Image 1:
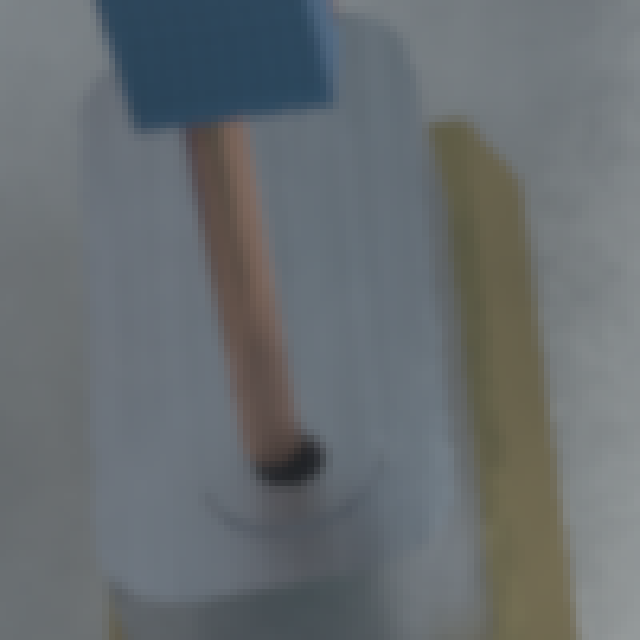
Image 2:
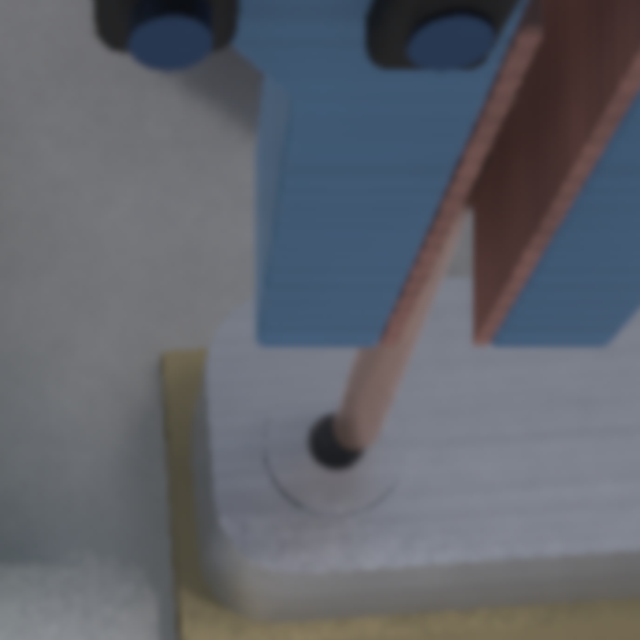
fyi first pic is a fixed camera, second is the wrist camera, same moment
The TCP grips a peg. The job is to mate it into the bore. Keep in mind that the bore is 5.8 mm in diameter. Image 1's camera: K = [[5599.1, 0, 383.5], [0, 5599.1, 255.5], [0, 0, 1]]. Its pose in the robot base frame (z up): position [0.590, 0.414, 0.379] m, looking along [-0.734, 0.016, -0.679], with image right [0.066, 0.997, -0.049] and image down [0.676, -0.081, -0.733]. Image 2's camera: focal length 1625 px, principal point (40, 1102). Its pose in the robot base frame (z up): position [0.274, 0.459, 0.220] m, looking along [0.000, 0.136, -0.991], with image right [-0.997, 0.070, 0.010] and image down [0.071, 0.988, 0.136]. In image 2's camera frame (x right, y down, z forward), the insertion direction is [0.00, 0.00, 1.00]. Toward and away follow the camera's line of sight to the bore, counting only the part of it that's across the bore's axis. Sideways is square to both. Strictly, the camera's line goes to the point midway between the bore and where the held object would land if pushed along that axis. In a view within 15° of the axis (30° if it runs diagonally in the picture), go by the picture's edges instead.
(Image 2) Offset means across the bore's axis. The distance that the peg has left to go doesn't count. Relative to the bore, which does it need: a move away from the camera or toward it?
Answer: toward
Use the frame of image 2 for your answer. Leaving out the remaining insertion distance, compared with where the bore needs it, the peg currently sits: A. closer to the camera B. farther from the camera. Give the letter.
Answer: B
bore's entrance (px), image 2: (336, 442)
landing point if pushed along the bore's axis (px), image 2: (357, 427)
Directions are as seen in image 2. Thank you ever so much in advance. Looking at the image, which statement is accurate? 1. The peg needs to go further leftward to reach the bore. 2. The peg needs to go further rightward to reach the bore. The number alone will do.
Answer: 1
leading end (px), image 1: (271, 440)
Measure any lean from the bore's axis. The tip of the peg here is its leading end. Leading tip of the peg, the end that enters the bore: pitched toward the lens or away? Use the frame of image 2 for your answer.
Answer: Away
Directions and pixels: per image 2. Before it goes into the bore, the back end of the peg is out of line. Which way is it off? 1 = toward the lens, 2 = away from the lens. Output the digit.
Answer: 1
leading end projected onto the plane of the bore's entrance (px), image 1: (272, 444)
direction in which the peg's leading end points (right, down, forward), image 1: [0.10, 0.67, 0.74]
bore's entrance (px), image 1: (290, 460)
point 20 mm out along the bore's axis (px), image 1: (246, 301)
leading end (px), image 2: (357, 425)
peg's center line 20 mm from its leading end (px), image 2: (381, 359)
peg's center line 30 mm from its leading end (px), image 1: (230, 214)
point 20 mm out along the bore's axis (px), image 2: (372, 361)
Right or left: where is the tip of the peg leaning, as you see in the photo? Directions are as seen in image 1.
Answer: left
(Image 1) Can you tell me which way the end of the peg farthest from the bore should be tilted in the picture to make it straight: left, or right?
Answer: Left
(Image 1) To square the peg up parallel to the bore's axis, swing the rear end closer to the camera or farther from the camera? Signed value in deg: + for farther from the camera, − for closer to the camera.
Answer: 5
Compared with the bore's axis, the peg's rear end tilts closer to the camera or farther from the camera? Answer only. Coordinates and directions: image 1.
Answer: closer
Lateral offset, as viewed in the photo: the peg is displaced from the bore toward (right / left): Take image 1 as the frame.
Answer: Left
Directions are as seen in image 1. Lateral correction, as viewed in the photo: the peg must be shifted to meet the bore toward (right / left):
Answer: Right
